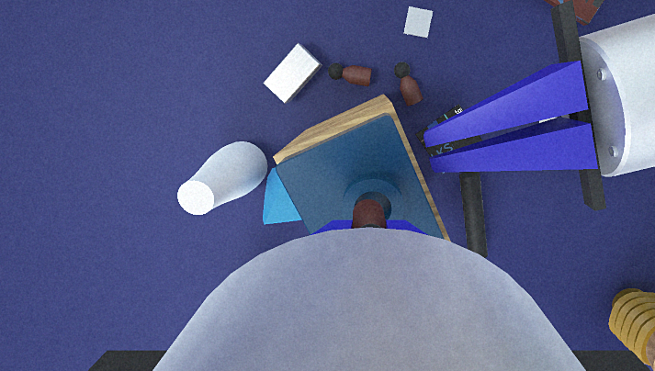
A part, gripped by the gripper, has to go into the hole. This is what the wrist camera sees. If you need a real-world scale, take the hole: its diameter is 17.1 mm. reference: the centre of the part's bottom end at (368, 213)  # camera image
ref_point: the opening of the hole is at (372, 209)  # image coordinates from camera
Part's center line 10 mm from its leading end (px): (369, 222)
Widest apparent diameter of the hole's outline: 38 px
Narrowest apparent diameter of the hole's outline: 35 px
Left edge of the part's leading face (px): (353, 213)
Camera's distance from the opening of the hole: 16.1 cm
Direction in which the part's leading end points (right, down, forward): [-0.04, -0.27, 0.96]
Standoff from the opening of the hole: 10.3 mm
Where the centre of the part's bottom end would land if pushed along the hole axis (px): (368, 205)
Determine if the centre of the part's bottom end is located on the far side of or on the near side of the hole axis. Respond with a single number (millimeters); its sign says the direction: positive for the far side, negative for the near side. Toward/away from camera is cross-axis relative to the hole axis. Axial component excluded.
-2.0
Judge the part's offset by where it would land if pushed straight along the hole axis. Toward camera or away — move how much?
2.0 mm away from the camera.
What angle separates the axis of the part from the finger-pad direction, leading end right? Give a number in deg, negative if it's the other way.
-2
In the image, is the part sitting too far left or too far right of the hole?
Left
